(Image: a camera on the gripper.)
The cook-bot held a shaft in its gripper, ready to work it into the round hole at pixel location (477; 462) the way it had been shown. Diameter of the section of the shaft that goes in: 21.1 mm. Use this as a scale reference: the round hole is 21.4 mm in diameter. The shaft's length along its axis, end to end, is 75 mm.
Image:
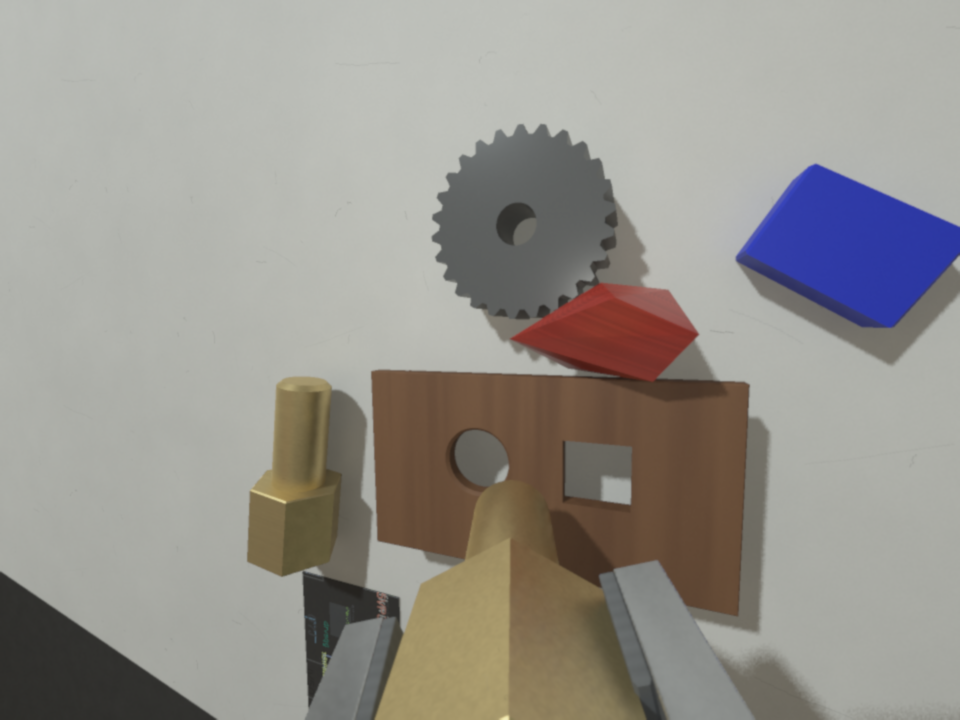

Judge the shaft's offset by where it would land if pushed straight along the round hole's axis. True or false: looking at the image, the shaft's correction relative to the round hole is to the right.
False
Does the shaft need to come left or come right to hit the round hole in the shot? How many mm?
Left, 17 mm
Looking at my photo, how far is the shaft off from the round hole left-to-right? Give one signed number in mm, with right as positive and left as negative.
+17 mm
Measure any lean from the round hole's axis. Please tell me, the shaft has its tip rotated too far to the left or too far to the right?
Too far to the left.
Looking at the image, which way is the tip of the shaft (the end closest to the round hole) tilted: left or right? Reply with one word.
left
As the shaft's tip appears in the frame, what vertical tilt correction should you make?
Tip tilted down
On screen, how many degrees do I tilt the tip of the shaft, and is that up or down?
2°, down
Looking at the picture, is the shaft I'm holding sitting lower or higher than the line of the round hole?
lower
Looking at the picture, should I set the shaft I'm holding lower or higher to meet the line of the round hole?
higher
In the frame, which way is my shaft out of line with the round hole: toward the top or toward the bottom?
bottom
